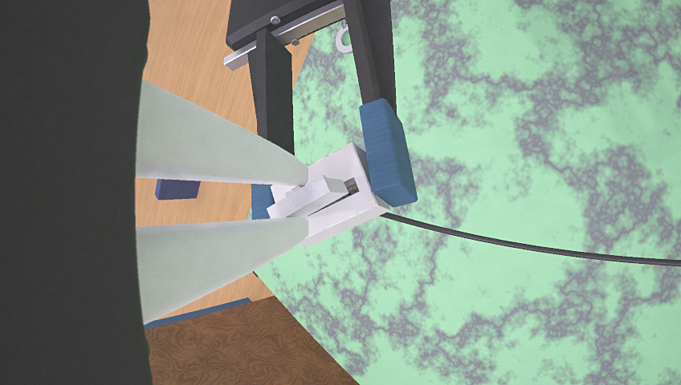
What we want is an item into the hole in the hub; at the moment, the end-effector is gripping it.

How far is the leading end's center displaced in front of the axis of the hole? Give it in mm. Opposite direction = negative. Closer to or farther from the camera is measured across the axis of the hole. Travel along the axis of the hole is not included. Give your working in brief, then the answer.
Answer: Leading end at [321, 200], hole at [330, 197]
Gap along the axis ≈ 0.9 mm
Pushed straight in, it lands at [322, 200]
Its miss has a component of 6.3 px away from the viewer
Scale that way ≈ 2.6 px/mm
Offset = 6.3 / 2.6 = 2.4 mm
Final answer: -2.4
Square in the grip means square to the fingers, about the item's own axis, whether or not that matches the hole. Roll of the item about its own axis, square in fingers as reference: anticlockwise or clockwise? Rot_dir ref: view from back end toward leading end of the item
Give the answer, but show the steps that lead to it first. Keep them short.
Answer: Across its leading end, its midline runs from [318, 194] to [324, 207]
Square in the fingers, that would run from [321, 193] to [321, 207]
So it's rolled about 26° anticlockwise
Final answer: Anticlockwise
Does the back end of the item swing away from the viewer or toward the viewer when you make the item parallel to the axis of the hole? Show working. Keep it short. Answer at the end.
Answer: Leading end at [321, 200]
10 mm back along its center line: [307, 200]
If it were straight, that would be at [307, 196]
The difference has a component of 1.3 px toward the viewer
At about 2.73 px/mm, that's 1.3 / 2.73 = 0.5 mm
Its back end leans asin(0.5 / 10) = 3° that way, so its leading end points away from the viewer
Final answer: Away
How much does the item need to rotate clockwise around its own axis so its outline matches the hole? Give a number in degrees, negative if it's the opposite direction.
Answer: 3
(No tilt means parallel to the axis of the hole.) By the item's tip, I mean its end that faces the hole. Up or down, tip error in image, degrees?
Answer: Up 7°
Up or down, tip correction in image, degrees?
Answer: Down 7°
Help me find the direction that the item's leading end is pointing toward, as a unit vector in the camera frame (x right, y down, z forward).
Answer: [0.39, 0.02, 0.92]
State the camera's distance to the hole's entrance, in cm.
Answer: 12.2 cm
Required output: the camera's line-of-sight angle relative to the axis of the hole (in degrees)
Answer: 26°
